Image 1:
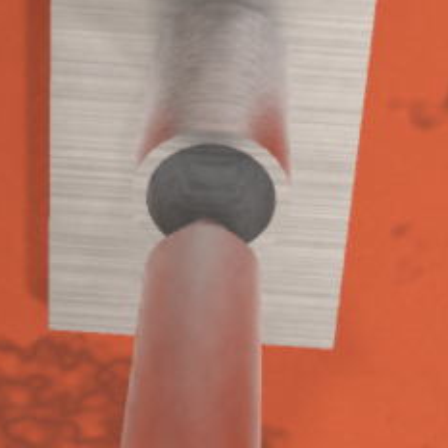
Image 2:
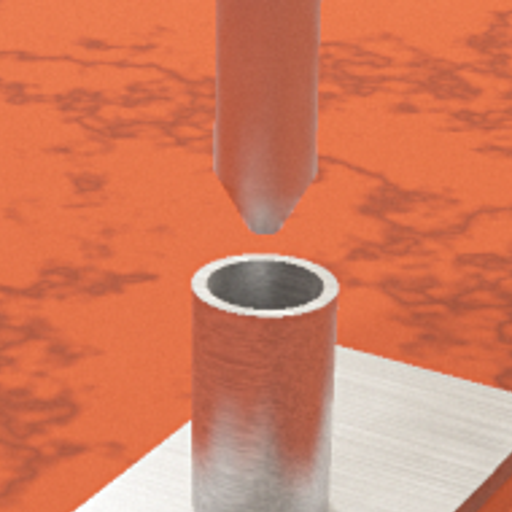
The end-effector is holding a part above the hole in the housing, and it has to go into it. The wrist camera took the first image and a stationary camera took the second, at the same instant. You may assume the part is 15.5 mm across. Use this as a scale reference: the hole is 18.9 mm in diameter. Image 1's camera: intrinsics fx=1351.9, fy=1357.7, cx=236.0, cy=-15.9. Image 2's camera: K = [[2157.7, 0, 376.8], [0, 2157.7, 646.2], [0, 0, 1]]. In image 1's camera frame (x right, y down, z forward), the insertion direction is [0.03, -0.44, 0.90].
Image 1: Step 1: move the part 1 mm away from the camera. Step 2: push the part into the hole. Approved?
Yes. It's already straight, so go ahead.

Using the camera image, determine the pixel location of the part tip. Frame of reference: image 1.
(205, 233)

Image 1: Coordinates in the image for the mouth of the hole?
(211, 199)

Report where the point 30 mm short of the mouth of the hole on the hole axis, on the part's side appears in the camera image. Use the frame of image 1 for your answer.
(200, 339)

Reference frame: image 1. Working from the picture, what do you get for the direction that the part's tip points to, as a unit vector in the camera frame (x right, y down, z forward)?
[0.02, -0.43, 0.90]

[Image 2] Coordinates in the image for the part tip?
(264, 228)

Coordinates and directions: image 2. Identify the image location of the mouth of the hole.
(265, 284)

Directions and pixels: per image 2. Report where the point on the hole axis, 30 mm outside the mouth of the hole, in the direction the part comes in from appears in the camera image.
(269, 101)

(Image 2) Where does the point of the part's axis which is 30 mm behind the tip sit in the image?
(267, 39)

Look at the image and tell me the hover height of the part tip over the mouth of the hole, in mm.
10 mm

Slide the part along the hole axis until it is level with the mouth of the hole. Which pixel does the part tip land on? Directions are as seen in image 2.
(263, 288)

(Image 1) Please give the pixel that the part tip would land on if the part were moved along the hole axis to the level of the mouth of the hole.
(209, 191)

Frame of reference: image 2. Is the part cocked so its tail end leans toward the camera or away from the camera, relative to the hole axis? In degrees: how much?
0°
